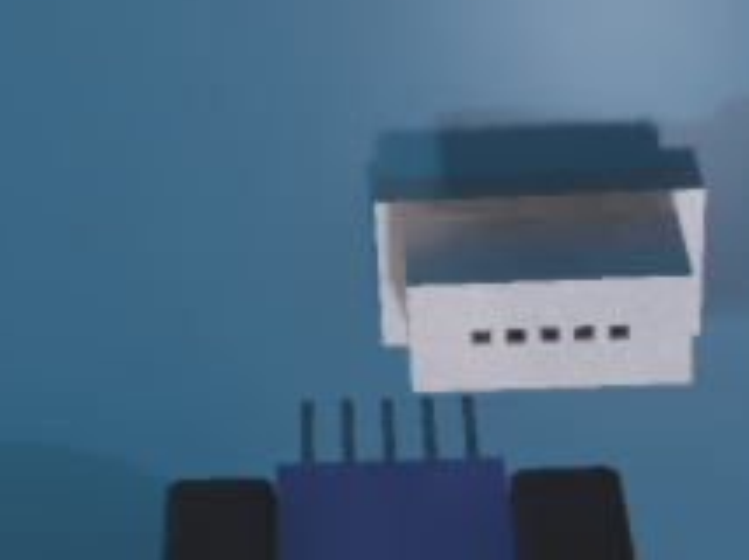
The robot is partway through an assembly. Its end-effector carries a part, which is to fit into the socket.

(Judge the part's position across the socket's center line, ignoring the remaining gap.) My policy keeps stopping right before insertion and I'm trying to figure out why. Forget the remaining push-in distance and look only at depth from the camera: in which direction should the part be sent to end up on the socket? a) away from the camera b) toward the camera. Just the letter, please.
a
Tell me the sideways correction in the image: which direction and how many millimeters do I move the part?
Right, 11.6 mm
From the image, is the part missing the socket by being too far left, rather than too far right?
Yes
